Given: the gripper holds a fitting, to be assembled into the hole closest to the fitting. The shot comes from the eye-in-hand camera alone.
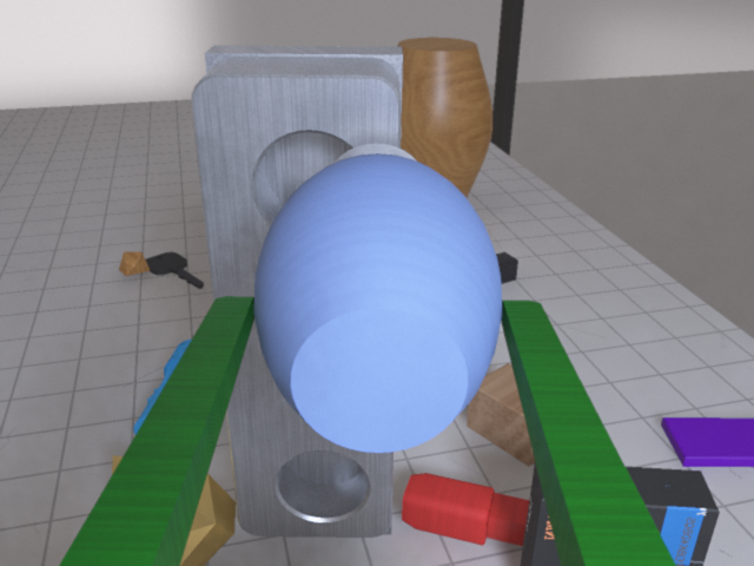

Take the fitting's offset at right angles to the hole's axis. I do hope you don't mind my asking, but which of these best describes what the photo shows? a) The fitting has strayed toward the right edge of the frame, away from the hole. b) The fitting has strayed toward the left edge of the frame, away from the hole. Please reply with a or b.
a
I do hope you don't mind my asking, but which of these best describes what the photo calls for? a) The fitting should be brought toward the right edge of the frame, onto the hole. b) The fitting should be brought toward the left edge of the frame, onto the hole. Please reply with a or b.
b
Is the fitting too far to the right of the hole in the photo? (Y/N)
Y
